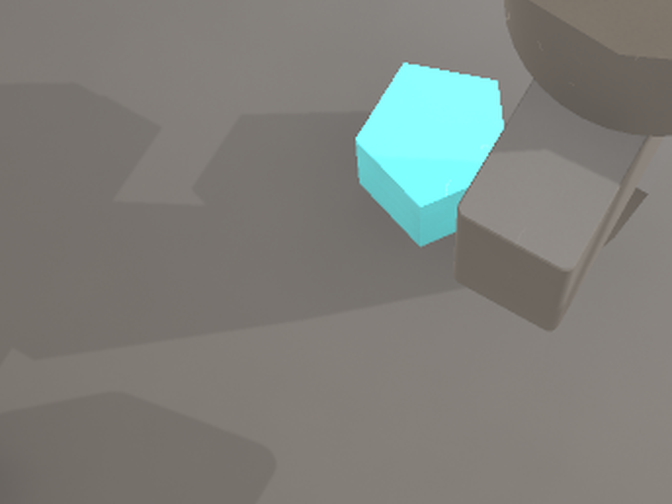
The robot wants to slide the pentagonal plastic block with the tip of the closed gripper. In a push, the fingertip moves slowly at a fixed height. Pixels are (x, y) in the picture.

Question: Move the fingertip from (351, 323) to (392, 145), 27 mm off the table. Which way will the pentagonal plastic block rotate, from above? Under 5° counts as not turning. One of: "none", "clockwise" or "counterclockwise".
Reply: clockwise
